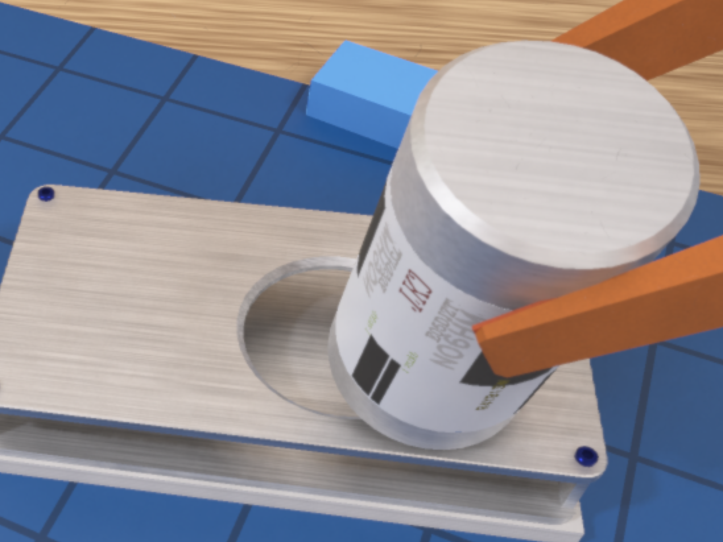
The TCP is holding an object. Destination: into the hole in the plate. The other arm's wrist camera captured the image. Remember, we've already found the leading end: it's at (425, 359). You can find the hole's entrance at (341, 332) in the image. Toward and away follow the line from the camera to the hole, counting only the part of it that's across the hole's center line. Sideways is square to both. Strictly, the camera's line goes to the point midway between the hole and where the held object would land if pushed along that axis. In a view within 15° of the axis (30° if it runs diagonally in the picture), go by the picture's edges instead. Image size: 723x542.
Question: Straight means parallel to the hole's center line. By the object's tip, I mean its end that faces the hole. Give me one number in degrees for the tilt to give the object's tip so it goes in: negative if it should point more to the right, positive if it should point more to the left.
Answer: -4.8°

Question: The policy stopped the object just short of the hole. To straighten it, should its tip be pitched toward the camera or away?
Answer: Its tip should be pitched toward the camera.

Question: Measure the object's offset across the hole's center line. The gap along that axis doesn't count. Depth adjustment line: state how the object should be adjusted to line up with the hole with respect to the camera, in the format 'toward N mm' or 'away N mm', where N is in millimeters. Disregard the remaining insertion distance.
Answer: away 5 mm

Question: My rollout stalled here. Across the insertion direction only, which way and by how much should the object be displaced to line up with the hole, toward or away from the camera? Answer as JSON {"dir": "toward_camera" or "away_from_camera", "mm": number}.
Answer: {"dir": "away_from_camera", "mm": 5}

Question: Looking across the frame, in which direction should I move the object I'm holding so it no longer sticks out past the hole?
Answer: To the left.

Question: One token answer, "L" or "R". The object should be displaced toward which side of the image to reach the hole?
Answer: L

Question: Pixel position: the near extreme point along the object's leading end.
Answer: (401, 438)

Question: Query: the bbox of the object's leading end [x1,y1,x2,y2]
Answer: [334, 281, 516, 444]

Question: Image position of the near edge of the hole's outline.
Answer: (316, 407)

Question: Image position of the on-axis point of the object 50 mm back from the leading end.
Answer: (485, 259)

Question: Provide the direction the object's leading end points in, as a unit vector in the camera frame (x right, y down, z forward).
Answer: [0.00, 0.46, 0.89]

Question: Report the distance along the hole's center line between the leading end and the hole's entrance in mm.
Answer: 5 mm

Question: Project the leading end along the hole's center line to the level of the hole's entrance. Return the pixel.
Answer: (421, 371)

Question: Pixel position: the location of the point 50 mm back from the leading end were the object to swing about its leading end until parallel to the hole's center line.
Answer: (474, 221)
